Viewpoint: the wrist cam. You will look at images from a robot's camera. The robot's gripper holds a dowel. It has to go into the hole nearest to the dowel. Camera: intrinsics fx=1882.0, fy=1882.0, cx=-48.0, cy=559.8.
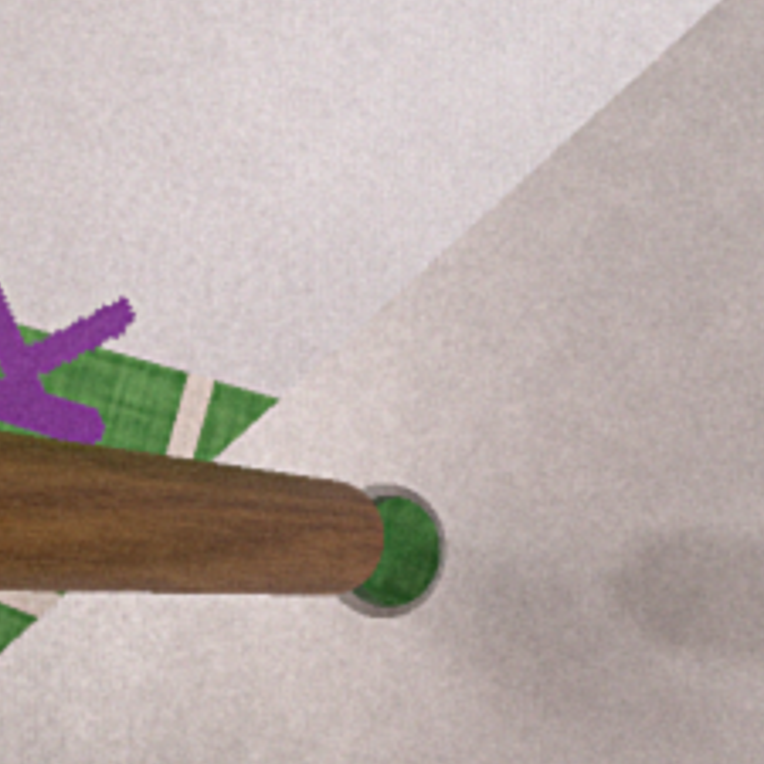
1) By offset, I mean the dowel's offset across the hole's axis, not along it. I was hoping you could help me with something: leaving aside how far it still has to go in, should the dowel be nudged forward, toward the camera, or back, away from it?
back
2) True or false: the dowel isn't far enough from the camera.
True
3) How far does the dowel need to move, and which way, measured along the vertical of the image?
1 mm toward the bottom
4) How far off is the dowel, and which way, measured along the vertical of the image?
1 mm toward the top
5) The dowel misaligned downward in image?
No
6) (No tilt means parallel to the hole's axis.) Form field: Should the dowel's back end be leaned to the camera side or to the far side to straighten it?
The back end should be leaned 5° to the far side.
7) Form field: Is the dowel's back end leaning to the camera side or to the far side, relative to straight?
The back end leans 5° to the camera side.
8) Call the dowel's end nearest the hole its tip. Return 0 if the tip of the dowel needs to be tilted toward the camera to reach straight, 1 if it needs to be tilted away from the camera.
0
